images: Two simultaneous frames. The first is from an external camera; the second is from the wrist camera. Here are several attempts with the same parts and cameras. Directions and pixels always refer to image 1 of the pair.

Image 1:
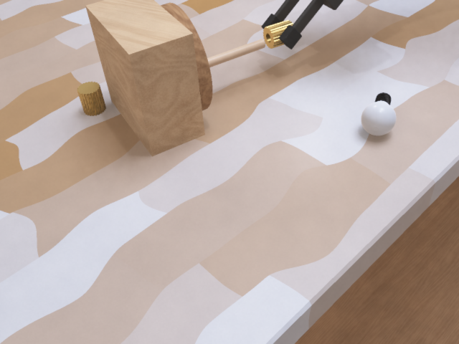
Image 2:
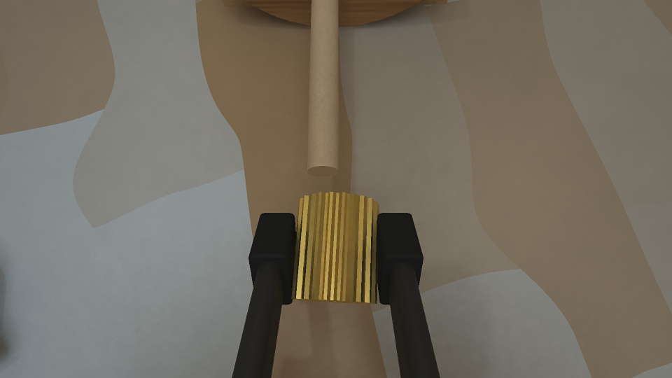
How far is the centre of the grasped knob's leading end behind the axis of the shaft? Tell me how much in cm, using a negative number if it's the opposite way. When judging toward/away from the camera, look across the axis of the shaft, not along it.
0.28

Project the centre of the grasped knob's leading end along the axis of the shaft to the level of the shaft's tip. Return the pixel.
[260, 40]

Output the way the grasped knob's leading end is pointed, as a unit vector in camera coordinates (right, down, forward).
[-0.89, 0.36, -0.29]

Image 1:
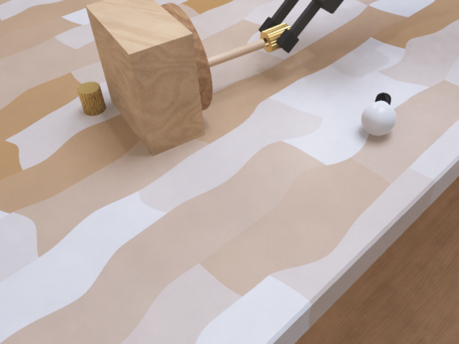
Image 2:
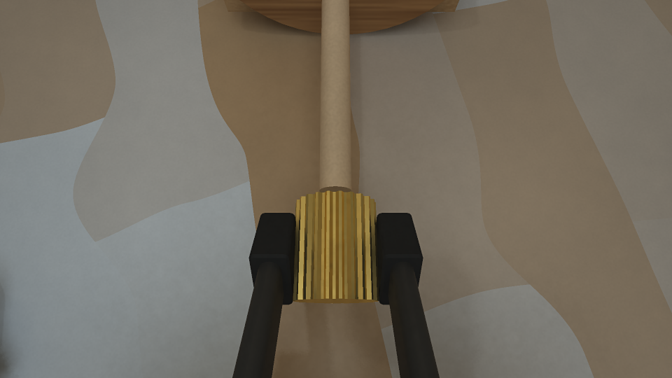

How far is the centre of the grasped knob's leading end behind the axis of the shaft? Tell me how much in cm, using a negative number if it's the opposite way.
0.00

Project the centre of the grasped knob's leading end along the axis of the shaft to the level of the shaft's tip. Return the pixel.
[262, 43]

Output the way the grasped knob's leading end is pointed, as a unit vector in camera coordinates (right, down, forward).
[-0.86, 0.42, -0.30]

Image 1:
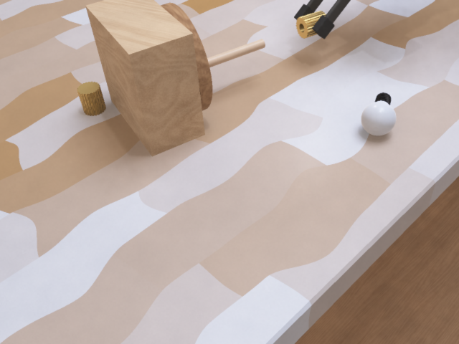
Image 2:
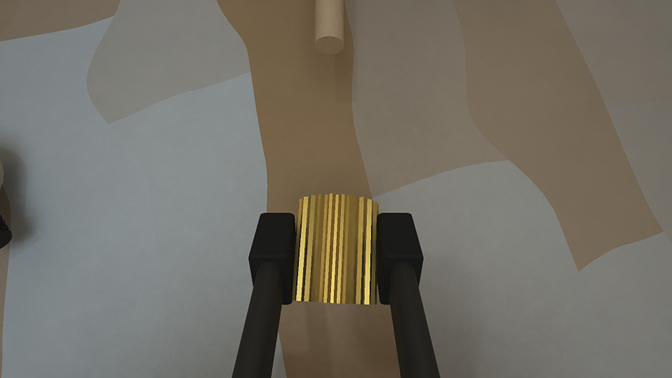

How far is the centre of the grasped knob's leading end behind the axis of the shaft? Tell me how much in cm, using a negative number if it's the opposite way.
0.21

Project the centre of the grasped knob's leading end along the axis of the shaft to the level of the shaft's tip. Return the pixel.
[261, 42]

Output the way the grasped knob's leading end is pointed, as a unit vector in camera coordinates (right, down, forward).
[-0.88, 0.36, -0.30]

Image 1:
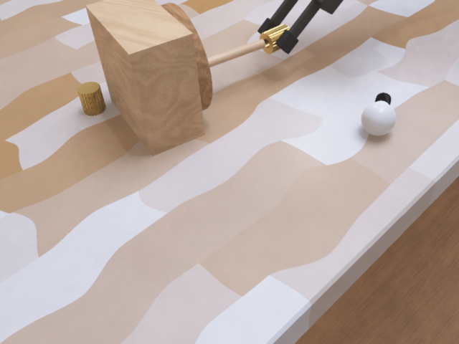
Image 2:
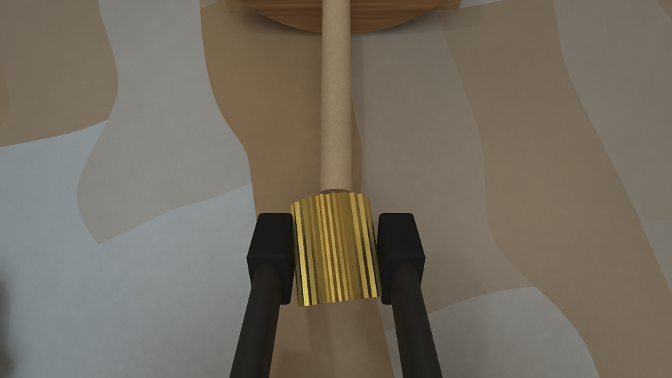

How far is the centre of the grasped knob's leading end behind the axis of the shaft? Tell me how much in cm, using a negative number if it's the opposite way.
-0.12

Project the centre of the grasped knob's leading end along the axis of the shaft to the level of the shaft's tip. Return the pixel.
[263, 44]

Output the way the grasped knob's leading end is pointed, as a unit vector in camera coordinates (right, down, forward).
[-0.79, 0.45, -0.41]

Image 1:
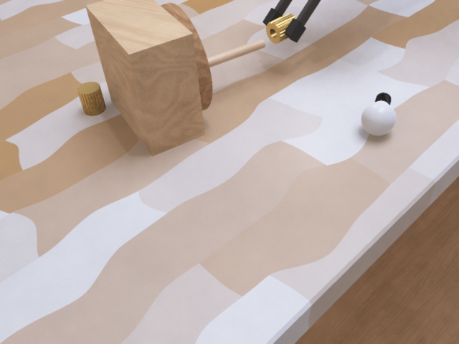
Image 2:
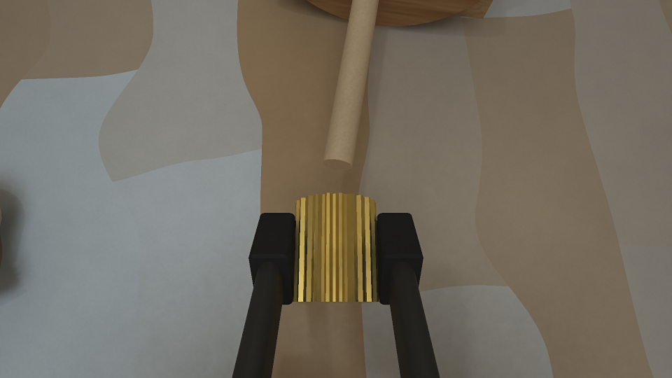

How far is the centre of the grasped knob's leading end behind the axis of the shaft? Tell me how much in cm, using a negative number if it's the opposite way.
-0.18

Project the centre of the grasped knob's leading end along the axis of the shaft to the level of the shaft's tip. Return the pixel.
[261, 37]

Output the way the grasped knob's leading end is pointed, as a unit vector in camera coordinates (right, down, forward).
[-0.77, 0.48, -0.42]
